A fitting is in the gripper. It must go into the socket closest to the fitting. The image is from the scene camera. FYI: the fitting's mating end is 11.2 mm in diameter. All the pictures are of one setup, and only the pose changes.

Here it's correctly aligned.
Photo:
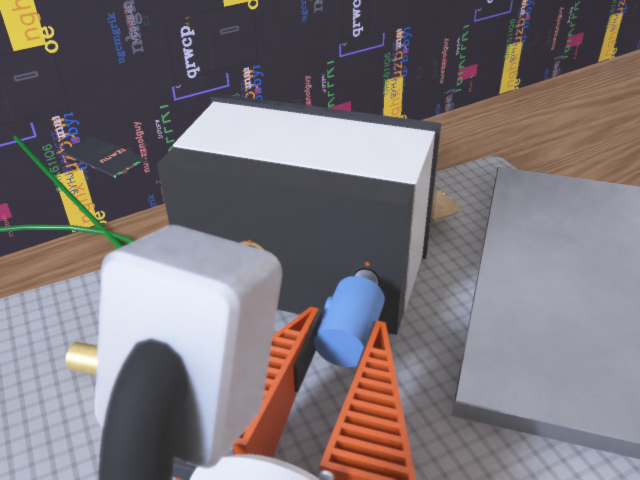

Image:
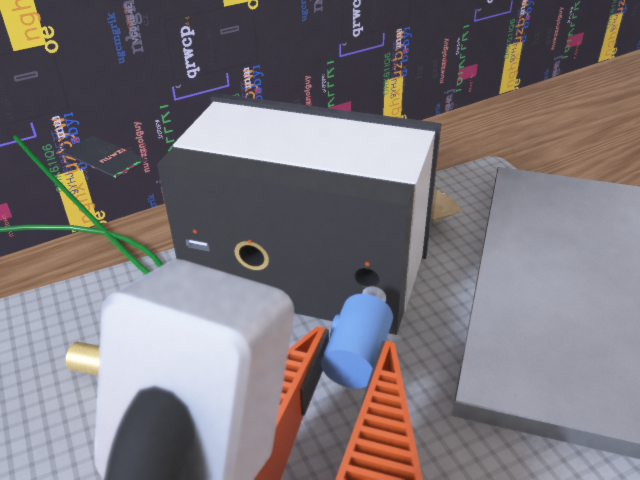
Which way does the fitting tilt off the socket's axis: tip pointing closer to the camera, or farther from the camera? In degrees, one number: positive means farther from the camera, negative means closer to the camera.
0
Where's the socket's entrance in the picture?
(366, 278)
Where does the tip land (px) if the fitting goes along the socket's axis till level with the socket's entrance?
(379, 281)
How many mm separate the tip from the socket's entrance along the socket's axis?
10.1 mm

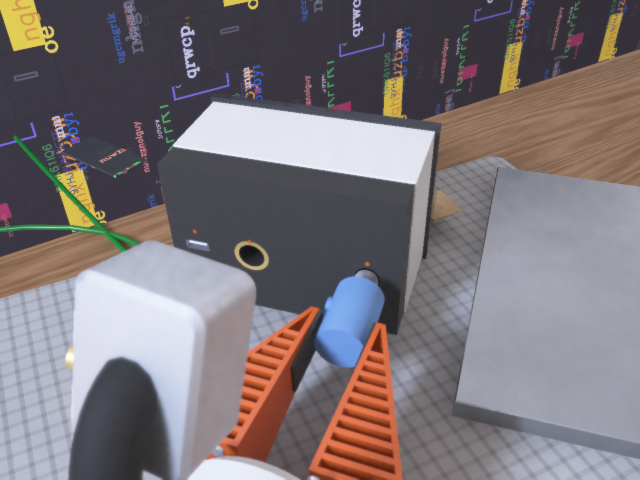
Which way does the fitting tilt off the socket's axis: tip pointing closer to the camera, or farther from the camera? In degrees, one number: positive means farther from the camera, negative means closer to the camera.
0
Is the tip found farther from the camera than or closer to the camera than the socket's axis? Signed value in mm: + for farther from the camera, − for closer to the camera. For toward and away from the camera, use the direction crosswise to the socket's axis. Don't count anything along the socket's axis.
+0.2
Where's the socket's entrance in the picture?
(366, 278)
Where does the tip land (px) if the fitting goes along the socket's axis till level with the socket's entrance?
(367, 278)
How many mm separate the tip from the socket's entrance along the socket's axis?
0.2 mm

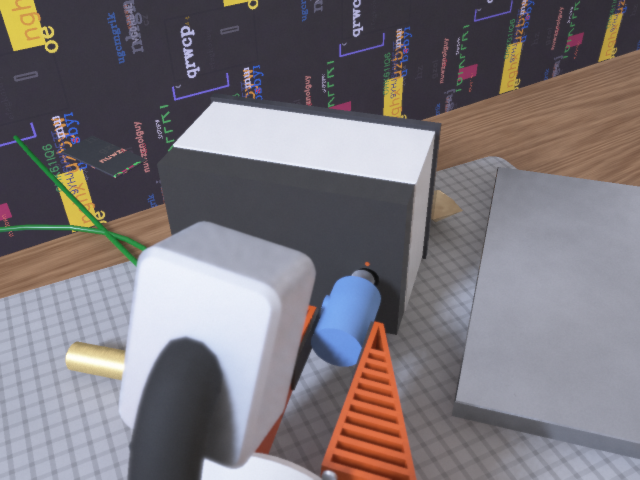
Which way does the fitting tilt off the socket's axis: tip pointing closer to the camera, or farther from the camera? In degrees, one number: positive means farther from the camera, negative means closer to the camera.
+1
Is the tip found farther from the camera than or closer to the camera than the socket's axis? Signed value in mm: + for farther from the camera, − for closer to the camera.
+0.9
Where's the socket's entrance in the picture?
(366, 278)
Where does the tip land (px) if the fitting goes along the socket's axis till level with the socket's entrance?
(363, 278)
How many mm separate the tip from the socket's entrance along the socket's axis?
0.2 mm

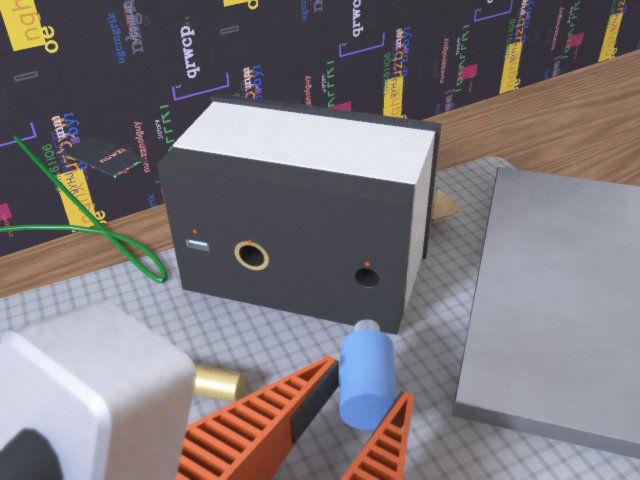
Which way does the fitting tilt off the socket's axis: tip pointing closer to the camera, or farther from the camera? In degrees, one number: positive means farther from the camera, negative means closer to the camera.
+4
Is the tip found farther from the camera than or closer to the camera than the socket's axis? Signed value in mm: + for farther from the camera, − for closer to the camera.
+3.6
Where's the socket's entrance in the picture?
(366, 278)
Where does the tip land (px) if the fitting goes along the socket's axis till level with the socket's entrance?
(380, 289)
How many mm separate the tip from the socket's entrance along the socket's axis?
26.3 mm

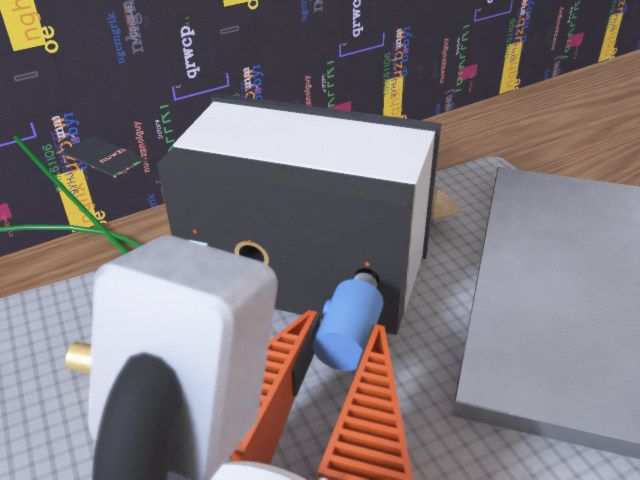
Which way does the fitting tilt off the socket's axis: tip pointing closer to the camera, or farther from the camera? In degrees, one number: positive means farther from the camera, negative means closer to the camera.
0
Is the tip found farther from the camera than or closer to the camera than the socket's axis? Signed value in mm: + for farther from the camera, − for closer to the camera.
+0.2
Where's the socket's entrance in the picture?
(366, 278)
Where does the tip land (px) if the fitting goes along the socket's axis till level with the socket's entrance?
(366, 278)
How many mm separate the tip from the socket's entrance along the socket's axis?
2.3 mm

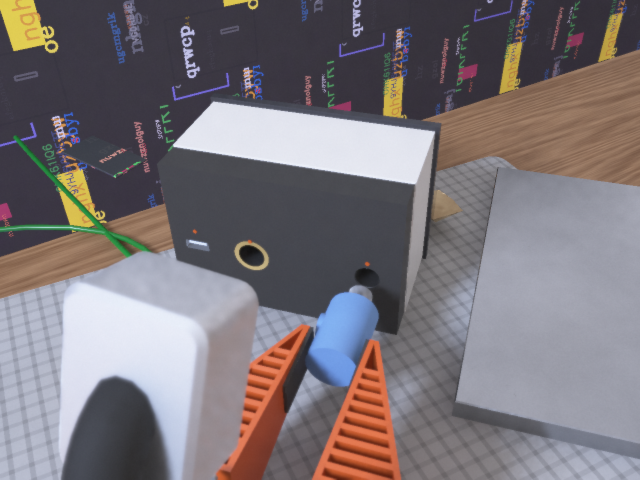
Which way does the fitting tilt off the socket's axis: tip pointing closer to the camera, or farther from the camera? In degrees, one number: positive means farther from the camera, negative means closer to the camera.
0
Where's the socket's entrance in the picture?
(366, 278)
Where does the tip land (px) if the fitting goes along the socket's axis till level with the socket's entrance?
(367, 278)
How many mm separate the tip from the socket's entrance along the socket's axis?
11.4 mm
